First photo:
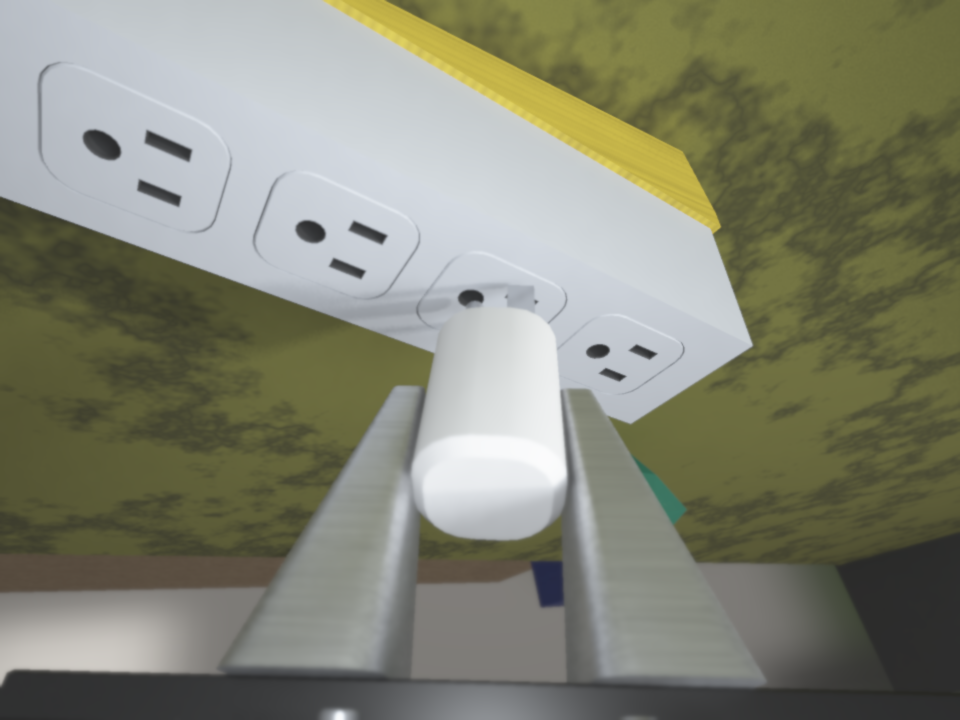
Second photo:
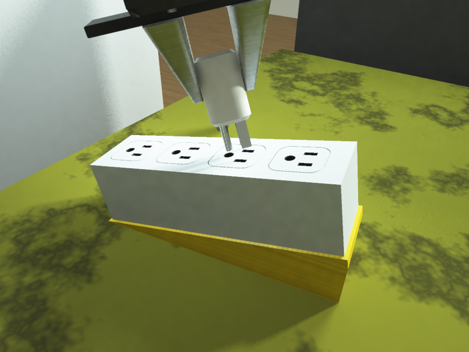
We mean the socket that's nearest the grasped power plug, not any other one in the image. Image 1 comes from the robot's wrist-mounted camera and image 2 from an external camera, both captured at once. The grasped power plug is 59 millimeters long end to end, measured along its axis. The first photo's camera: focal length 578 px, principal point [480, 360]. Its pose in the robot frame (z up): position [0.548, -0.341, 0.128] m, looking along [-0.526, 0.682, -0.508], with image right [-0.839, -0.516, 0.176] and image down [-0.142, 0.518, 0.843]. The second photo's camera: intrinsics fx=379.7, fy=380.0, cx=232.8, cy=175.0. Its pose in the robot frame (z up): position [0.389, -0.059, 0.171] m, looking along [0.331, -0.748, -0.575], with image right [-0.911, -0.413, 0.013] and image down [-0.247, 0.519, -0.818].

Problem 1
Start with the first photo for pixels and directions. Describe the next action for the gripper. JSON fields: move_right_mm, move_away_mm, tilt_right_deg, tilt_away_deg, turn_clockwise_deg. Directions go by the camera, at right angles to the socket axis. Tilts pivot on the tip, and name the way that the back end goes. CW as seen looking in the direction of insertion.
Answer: {"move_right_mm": -2.0, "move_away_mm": 2.9, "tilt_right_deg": 3, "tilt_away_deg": 15, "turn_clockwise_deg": 32}

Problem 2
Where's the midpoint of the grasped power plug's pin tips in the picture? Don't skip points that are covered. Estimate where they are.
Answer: [498, 309]

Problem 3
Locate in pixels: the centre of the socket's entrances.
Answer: [490, 306]

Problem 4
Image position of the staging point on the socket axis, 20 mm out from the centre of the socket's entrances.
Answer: [491, 370]

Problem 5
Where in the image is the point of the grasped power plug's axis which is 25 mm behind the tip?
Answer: [495, 371]

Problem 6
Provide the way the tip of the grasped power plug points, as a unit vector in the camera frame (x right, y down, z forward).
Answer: [0.06, -0.61, 0.79]

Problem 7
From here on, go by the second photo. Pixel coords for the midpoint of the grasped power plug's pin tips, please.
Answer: [238, 148]

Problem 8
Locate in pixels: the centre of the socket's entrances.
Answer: [236, 155]

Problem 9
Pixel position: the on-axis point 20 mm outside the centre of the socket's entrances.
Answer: [231, 126]

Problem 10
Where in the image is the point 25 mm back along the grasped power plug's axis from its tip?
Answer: [228, 109]

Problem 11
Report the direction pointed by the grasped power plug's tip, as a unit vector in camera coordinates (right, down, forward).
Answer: [0.25, 0.94, 0.25]

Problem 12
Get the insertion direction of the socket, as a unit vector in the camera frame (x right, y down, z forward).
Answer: [0.18, 0.85, 0.49]

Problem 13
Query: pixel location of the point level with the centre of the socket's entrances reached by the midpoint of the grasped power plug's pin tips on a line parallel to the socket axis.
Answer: [239, 152]

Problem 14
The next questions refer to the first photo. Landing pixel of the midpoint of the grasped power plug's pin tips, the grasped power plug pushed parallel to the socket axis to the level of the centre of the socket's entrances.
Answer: [498, 298]

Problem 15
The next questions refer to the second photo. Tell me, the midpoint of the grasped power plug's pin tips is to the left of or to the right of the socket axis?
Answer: Right

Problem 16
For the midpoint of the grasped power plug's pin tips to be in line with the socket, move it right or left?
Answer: Left

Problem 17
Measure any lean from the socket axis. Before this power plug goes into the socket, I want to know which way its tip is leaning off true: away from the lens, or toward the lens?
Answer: Toward the lens
